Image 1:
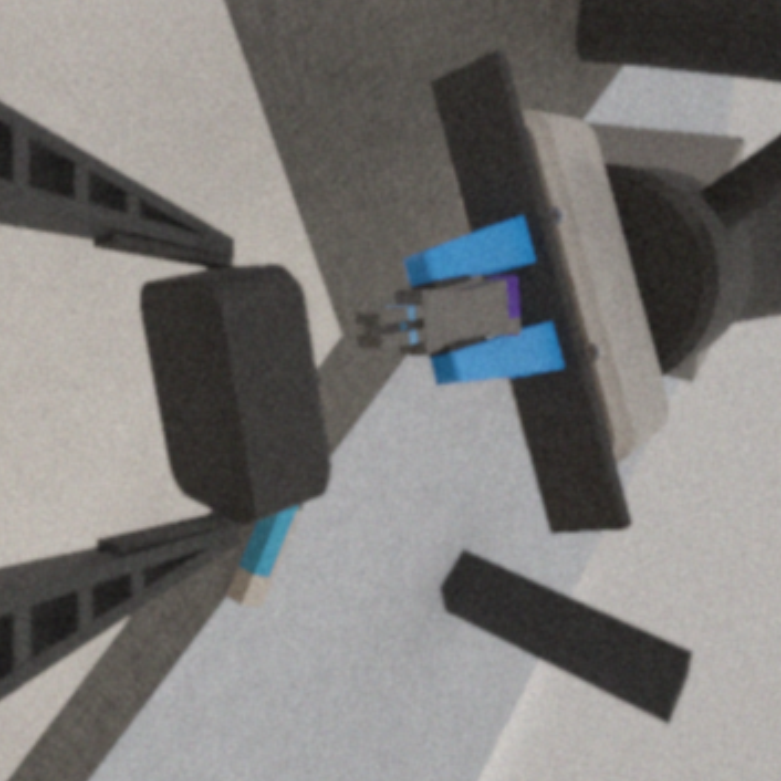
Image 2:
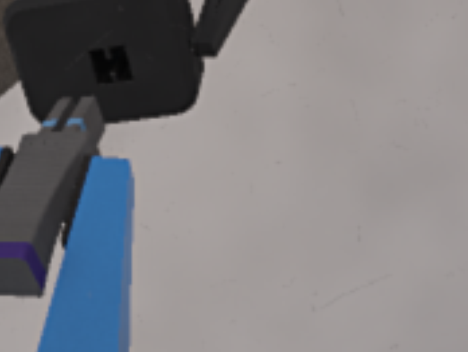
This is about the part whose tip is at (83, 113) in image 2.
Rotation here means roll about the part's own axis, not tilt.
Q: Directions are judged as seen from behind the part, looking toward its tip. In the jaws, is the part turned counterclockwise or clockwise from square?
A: Counterclockwise
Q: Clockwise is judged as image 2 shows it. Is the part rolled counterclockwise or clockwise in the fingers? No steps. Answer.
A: Counterclockwise
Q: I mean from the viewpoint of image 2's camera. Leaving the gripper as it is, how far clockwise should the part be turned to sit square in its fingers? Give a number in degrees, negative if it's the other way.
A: 12
